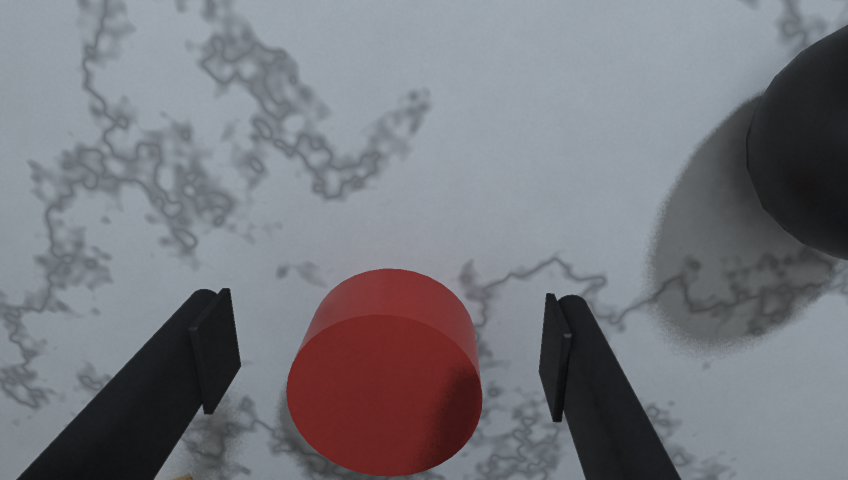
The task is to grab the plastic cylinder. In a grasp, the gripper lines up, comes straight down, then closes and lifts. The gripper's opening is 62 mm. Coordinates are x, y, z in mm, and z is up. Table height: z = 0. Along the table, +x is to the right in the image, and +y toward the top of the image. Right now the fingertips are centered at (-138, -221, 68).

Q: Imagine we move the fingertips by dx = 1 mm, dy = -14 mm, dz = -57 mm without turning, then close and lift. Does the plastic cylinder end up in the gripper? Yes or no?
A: No

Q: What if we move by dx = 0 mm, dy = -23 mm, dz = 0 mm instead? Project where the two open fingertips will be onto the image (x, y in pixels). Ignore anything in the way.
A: (249, 418) and (533, 425)

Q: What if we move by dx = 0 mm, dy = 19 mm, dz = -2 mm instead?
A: (227, 238) and (547, 242)

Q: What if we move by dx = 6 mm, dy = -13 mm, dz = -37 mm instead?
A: (312, 300) and (536, 303)

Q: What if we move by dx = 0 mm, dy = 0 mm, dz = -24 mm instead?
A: (271, 278) and (524, 281)

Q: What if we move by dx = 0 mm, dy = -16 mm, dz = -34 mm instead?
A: (288, 313) and (515, 317)

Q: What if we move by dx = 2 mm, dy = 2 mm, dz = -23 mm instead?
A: (276, 271) and (532, 275)

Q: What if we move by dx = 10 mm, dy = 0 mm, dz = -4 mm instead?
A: (288, 318) and (585, 323)
